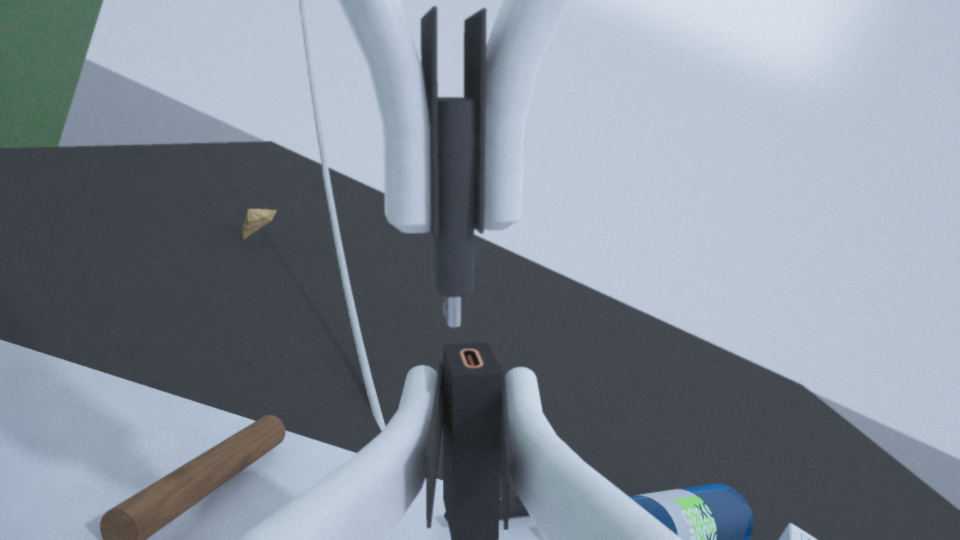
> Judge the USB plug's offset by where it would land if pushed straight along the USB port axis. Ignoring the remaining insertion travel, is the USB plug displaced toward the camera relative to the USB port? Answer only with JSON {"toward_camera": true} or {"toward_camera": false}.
{"toward_camera": true}
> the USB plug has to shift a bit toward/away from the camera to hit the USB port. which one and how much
away, 12.7 mm
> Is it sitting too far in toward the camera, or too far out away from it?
Too far in toward the camera
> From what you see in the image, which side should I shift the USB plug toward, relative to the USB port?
The right
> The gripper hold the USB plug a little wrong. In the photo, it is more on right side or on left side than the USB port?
Left side
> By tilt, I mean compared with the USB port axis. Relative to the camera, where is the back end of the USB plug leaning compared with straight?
Toward the camera
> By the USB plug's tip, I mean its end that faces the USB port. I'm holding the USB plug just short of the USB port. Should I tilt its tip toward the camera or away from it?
Toward the camera.
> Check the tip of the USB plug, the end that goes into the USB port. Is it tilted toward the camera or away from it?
Away from it
